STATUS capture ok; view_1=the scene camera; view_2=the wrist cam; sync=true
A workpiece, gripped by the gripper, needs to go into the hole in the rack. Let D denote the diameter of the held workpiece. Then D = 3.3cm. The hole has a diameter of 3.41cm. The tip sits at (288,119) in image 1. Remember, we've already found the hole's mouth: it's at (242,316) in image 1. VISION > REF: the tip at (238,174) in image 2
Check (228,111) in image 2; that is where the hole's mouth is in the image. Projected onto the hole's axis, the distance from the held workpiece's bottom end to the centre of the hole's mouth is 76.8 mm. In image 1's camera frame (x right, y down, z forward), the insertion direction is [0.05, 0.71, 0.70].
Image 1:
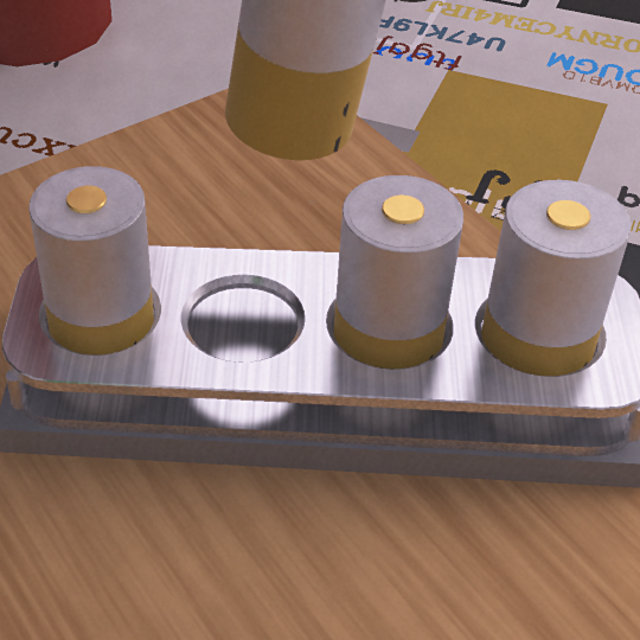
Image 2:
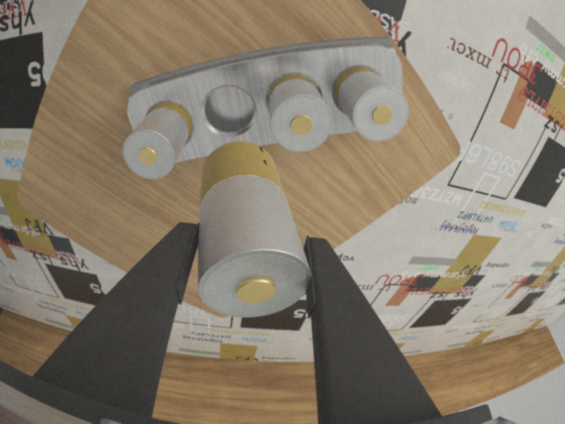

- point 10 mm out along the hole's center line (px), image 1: (242,293)
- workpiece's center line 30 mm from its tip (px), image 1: (309,19)
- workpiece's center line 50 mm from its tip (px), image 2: (251,260)
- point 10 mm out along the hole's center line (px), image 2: (226,116)
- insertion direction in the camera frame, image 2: [-0.05, -0.64, 0.77]
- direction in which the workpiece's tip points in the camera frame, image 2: [-0.19, -0.63, 0.75]
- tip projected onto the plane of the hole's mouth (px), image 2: (247,114)
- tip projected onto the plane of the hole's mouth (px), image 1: (282,328)

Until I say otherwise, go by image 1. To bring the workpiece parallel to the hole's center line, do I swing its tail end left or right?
left

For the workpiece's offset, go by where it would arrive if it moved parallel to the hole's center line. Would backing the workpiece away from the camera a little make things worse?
No

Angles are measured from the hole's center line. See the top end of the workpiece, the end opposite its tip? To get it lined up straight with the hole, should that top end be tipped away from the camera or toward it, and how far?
Away from the camera, 2 degrees.

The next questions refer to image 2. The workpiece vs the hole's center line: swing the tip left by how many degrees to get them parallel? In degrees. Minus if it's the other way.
-8

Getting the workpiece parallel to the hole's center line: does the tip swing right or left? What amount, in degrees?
right, 8°
